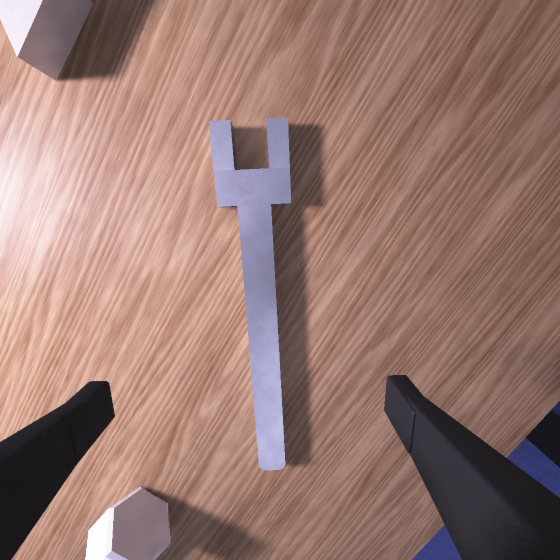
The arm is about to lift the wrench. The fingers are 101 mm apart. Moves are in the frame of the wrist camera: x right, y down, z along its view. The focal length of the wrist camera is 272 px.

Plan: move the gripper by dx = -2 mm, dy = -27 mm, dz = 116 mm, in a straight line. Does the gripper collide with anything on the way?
No

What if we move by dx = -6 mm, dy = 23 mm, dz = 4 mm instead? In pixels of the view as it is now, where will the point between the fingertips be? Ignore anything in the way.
(234, 449)

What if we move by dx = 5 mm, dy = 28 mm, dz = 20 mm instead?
(266, 441)

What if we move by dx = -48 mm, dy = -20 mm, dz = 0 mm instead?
(119, 341)

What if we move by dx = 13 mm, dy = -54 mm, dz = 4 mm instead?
(284, 251)

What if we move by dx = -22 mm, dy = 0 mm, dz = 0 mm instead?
(191, 396)

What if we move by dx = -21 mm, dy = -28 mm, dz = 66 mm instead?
(227, 304)

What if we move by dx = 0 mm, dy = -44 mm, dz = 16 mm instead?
(254, 277)

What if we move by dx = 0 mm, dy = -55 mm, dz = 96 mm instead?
(264, 263)
